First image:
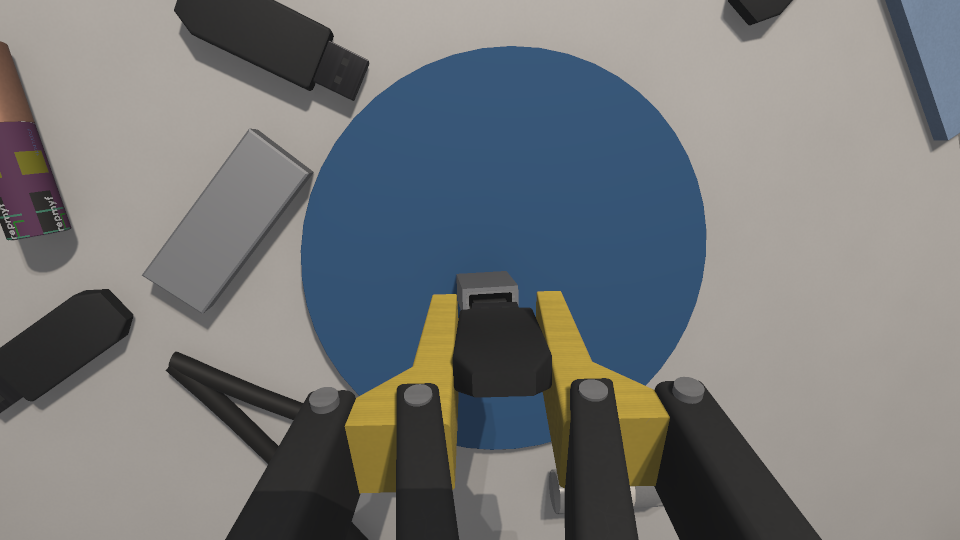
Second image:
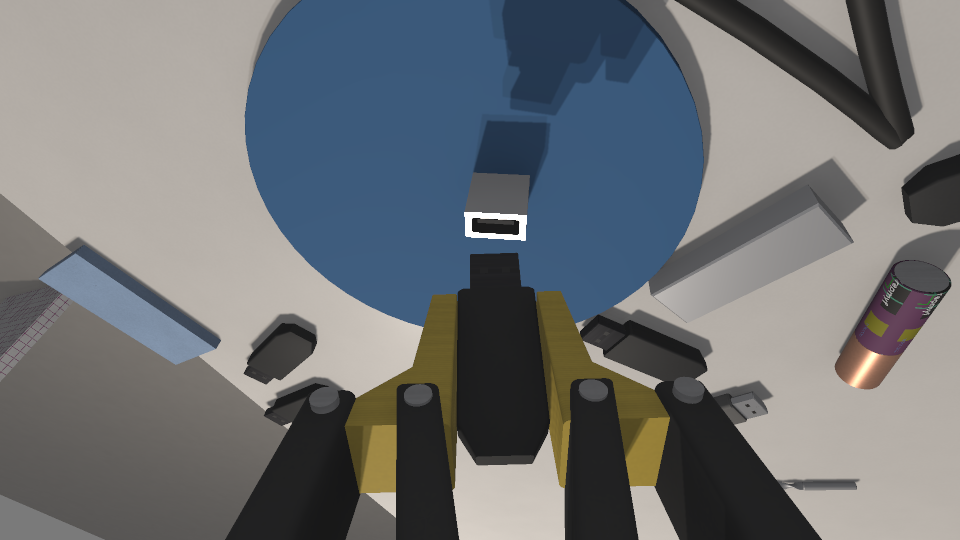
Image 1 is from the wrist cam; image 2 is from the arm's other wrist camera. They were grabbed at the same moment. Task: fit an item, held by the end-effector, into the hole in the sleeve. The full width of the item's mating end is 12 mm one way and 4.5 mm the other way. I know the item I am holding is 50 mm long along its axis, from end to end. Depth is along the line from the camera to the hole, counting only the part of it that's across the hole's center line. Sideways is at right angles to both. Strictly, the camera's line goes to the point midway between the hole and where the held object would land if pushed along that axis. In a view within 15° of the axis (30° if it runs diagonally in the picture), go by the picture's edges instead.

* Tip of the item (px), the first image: [494, 310]
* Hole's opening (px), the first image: [490, 301]
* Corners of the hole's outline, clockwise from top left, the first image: [468, 294], [512, 292], [512, 308], [469, 311]
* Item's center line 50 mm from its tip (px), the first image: [504, 383]
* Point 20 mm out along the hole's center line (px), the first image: [503, 325]
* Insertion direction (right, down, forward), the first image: [-0.13, -0.23, 0.97]
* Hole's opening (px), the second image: [495, 226]
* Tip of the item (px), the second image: [493, 258]
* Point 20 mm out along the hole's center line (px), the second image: [487, 280]
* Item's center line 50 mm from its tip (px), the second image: [504, 458]
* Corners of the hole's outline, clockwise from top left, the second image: [471, 217], [519, 220], [518, 235], [472, 232]
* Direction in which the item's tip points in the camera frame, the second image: [-0.01, -0.75, 0.66]
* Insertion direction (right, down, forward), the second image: [0.12, -0.70, 0.70]
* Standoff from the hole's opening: 11.3 mm
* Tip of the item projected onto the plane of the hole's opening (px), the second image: [497, 229]
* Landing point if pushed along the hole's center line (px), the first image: [488, 298]

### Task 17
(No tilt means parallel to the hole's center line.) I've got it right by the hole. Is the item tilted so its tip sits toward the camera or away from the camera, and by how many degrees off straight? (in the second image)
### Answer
Tip toward the camera, 3.3°

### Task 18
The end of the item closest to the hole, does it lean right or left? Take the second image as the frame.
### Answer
It leans left.

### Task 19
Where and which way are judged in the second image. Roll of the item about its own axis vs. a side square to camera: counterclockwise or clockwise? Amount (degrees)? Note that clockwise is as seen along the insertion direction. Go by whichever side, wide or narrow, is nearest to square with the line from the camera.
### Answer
Clockwise, 1.9 degrees

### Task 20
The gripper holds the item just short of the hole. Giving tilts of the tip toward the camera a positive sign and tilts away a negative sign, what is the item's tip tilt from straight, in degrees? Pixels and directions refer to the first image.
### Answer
-7.1°
